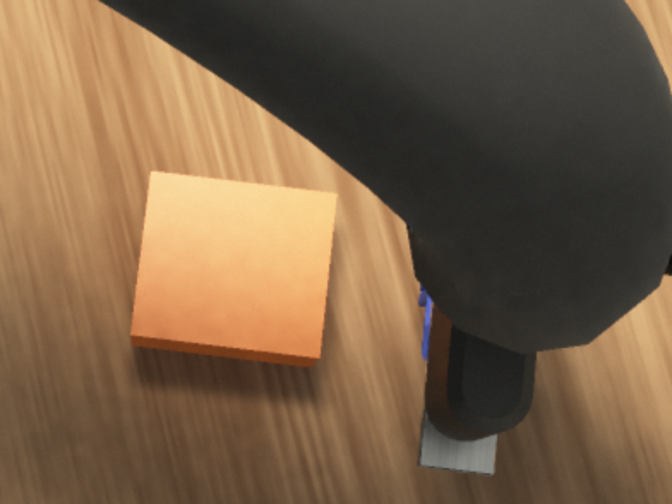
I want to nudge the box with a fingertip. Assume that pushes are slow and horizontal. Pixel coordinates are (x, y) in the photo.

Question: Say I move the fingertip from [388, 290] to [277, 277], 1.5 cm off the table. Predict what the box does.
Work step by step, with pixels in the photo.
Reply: In the photo, it goes mostly left.
The center of mass is at [232, 270].
The push's line passes through the center of mass.
Pushing left, through the center of mass, slides it with almost no turn.
Answer: It slides along with almost no turn.
